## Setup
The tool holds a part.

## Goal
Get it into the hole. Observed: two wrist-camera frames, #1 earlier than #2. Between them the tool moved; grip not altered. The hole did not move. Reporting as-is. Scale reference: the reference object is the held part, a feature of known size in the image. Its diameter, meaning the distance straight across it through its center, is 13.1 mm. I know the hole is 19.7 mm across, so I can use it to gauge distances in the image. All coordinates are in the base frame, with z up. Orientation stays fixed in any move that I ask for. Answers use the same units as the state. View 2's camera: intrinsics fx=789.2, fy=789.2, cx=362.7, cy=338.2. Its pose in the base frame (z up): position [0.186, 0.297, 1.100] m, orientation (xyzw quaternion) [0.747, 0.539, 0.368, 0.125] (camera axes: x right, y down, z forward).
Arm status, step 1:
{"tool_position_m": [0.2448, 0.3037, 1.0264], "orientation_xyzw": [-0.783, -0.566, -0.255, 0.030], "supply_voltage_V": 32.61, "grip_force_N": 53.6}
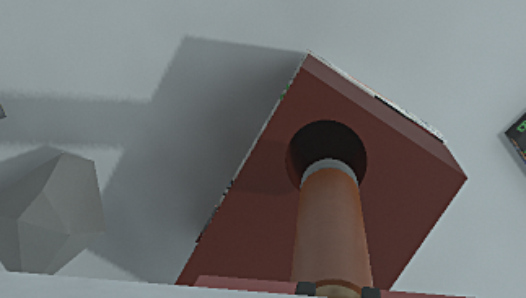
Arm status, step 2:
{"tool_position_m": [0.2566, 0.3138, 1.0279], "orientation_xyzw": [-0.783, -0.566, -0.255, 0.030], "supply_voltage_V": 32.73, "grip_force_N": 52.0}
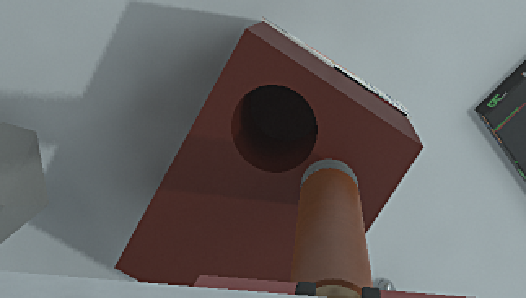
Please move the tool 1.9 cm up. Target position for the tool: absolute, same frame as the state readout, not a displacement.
[0.2566, 0.3138, 1.0469]

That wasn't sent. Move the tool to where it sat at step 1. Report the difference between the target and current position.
[-0.0118, -0.0101, -0.0015]
